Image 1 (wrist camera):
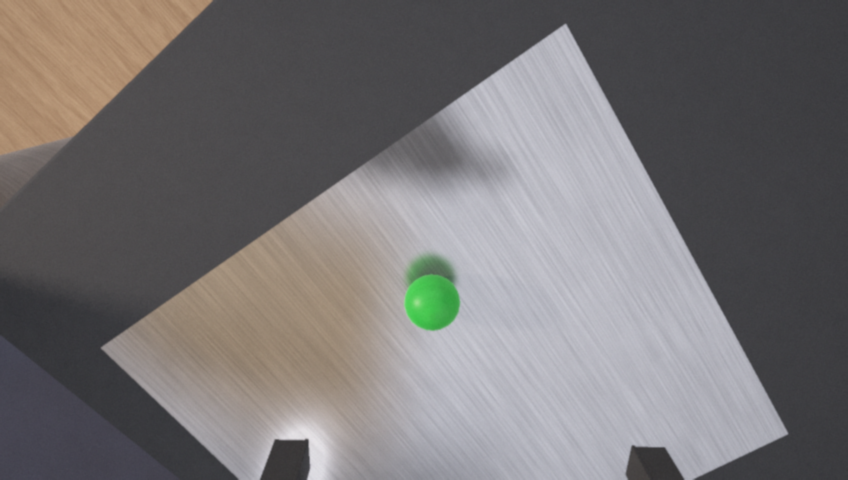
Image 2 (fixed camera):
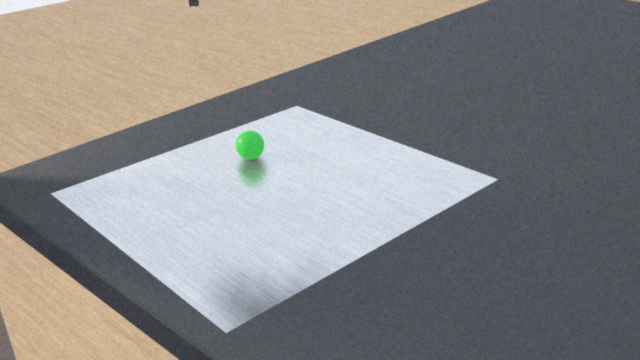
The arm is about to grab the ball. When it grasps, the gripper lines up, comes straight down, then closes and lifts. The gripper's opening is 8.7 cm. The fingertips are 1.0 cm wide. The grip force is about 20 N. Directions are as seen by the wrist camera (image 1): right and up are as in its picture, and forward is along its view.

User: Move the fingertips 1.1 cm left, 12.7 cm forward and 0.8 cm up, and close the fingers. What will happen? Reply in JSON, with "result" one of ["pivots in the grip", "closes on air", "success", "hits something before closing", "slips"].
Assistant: {"result": "closes on air"}
